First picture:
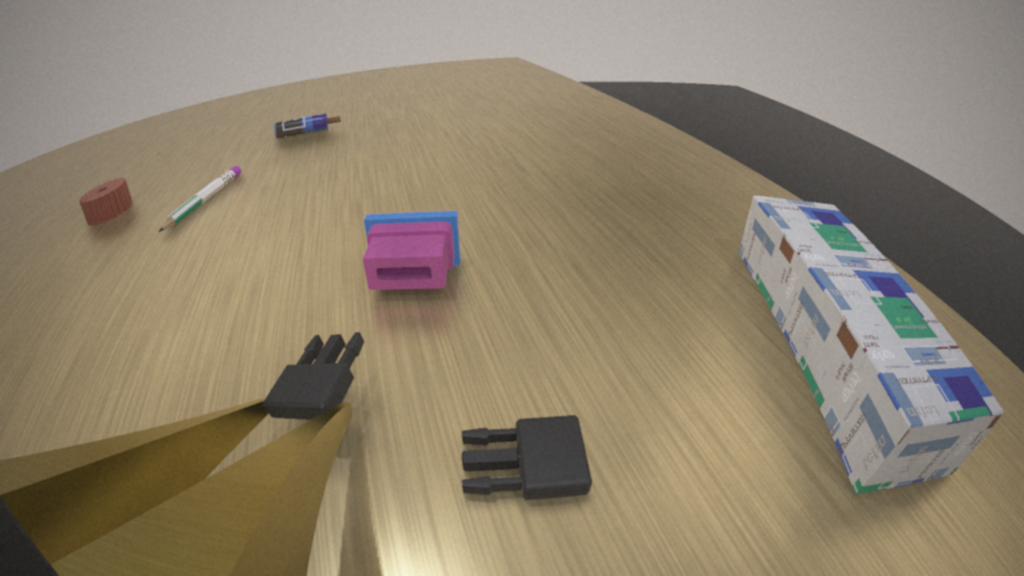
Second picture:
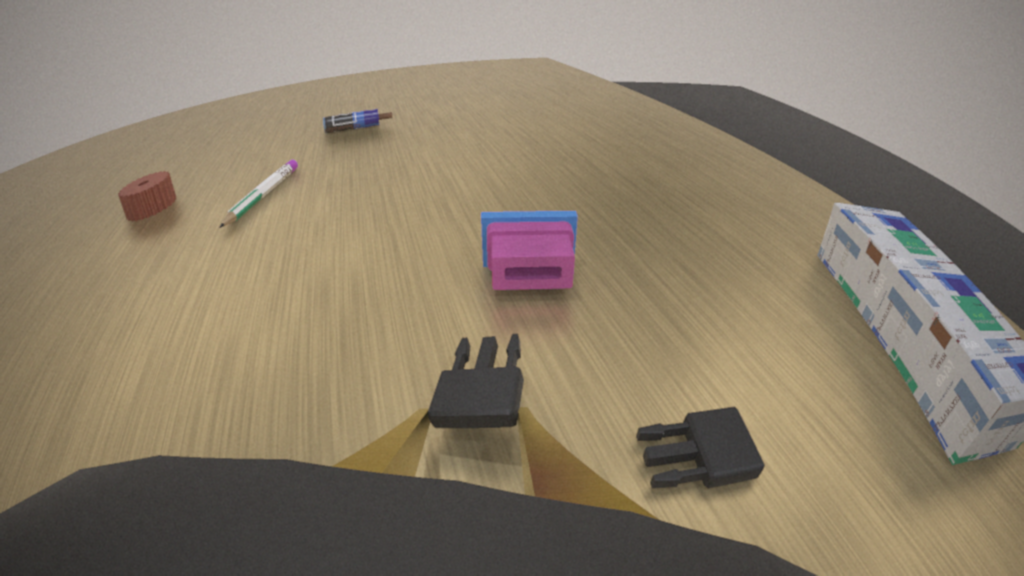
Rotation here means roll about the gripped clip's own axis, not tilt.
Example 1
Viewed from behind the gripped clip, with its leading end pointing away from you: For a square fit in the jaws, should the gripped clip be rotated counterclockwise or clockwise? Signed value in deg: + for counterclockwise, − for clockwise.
-12

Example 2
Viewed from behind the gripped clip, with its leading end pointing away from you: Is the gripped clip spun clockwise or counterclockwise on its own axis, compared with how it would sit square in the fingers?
Counterclockwise

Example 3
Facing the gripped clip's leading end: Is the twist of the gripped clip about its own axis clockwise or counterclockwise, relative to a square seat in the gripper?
Clockwise
